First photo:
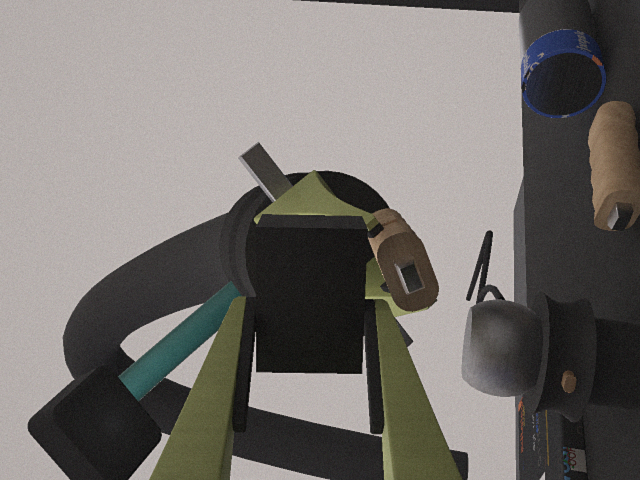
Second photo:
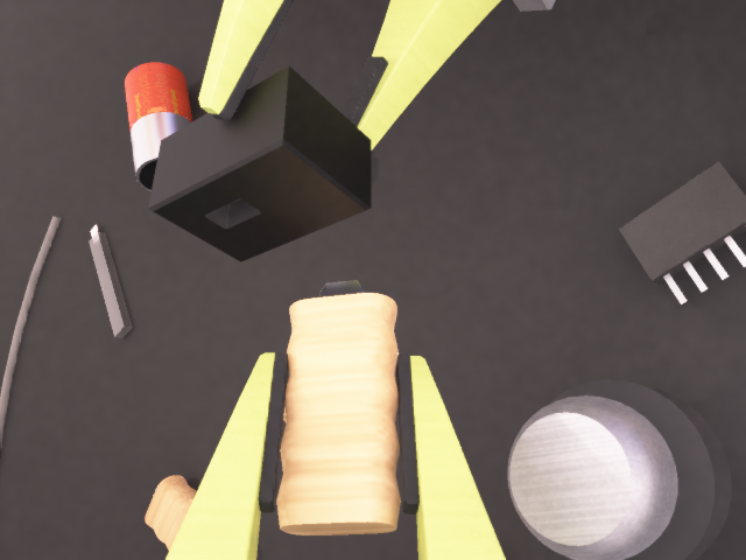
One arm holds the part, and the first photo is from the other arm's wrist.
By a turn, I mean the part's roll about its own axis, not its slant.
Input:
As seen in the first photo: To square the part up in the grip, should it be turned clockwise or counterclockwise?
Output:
Counterclockwise
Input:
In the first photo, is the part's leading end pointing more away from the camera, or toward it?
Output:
Toward
